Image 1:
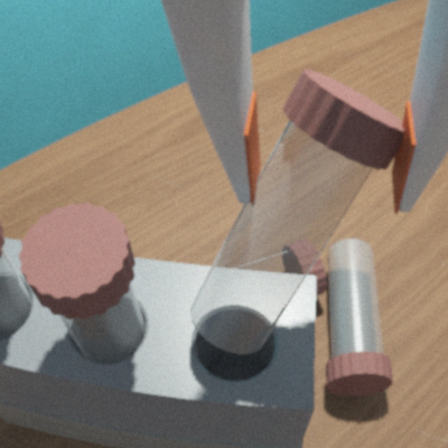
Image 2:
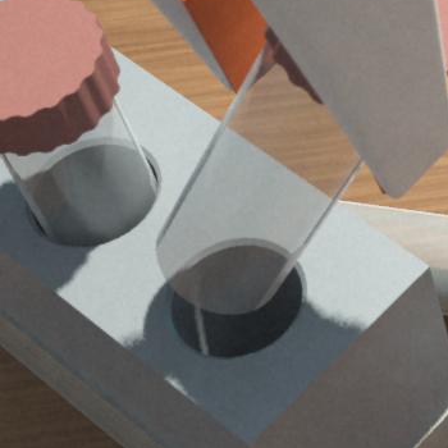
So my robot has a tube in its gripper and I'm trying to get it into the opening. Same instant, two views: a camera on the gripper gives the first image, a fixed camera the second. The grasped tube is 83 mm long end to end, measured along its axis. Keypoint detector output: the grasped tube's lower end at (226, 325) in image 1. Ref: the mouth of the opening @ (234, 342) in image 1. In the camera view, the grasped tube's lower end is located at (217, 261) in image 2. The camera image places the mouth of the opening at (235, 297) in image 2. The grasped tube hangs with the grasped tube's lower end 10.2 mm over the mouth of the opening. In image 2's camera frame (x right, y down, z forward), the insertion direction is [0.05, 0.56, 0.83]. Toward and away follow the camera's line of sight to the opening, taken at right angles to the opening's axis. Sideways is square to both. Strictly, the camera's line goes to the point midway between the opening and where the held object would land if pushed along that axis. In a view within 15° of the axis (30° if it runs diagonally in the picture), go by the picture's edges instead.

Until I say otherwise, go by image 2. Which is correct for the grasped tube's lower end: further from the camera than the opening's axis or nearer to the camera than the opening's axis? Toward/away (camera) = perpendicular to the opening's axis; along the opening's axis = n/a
further
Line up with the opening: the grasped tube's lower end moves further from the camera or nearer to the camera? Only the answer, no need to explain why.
nearer
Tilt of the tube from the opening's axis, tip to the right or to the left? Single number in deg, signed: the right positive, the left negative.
-30
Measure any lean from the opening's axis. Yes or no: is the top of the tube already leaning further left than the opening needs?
no
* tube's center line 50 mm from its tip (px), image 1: (298, 201)
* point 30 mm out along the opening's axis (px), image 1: (232, 298)
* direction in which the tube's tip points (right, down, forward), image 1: [-0.49, 0.83, 0.26]
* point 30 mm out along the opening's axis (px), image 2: (198, 215)
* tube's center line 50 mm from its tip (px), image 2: (307, 118)
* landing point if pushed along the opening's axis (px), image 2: (230, 288)
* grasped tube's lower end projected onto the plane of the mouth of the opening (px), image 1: (227, 339)
